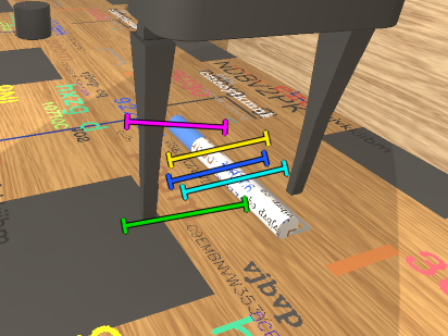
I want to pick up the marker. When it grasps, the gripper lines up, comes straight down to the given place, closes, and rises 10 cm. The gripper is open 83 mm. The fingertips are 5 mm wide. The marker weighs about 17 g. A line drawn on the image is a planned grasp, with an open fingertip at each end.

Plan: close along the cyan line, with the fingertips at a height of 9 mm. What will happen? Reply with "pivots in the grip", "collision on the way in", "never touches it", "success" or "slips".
success
